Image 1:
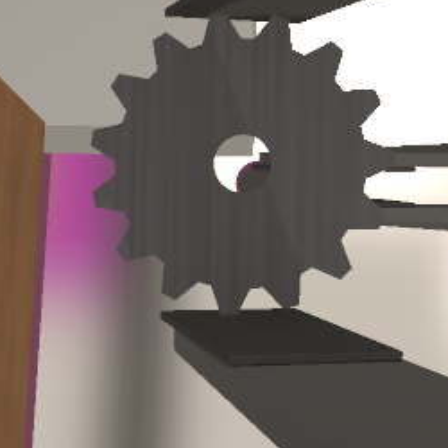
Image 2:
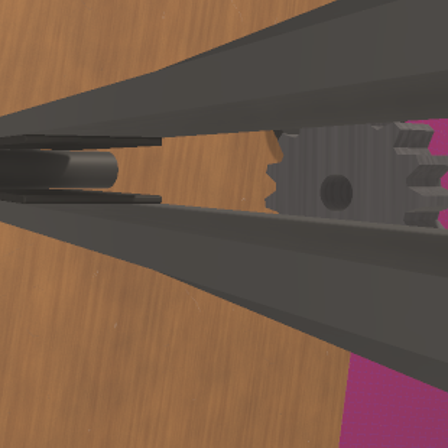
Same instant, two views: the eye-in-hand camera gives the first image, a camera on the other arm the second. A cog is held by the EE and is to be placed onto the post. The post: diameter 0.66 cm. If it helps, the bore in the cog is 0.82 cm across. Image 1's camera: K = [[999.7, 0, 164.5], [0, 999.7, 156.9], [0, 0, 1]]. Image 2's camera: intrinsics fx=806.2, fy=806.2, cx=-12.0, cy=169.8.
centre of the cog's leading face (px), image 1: [242, 163]
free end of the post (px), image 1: [254, 185]
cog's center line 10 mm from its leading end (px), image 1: [239, 163]
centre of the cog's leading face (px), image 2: [336, 192]
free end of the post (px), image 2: [106, 170]
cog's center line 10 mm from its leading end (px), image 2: [365, 192]
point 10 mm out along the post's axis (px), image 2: [149, 170]
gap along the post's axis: 62.0 mm
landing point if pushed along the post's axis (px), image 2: [107, 194]
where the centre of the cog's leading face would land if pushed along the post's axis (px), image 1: [256, 164]
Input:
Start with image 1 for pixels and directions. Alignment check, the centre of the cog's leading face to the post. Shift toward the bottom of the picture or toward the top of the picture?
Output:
down
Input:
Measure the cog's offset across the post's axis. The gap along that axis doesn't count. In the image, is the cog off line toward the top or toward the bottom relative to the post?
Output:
Toward the top
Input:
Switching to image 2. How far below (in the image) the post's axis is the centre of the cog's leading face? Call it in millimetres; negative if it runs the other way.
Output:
4.4
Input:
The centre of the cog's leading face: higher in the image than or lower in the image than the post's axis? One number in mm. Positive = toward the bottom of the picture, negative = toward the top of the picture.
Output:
4.4
